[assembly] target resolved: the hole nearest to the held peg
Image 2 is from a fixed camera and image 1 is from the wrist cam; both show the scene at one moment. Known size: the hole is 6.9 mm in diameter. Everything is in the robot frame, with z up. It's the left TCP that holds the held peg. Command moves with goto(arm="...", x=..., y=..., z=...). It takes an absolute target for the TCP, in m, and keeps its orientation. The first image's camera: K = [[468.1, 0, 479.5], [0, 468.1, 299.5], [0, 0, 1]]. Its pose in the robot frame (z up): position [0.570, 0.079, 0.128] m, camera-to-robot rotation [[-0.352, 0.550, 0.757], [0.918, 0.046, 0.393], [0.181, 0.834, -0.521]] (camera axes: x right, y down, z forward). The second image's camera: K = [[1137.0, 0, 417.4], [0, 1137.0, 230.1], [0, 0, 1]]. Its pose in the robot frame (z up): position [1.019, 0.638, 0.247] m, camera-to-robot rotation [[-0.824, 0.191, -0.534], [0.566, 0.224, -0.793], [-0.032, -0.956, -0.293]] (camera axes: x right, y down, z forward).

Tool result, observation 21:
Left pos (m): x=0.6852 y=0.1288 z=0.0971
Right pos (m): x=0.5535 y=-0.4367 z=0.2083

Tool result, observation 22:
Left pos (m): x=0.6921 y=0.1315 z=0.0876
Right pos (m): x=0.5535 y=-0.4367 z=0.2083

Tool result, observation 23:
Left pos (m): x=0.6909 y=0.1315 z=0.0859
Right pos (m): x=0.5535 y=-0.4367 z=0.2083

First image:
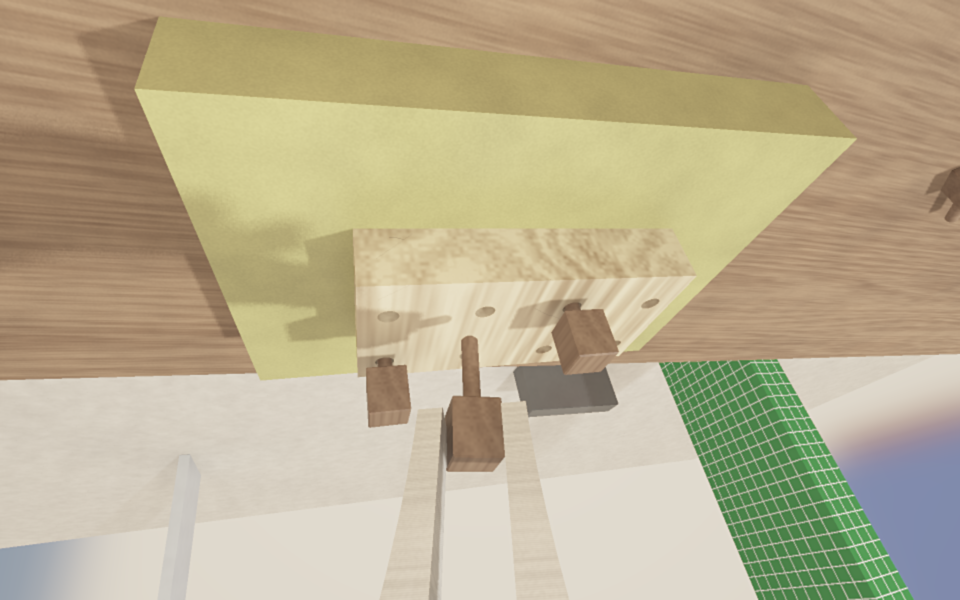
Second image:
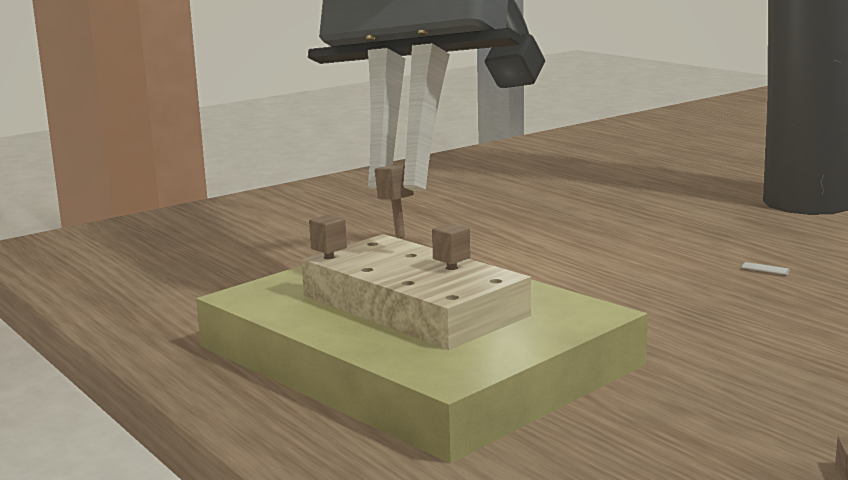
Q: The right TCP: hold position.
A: goto(arm="right", x=0.5535, y=-0.4367, z=0.2083)
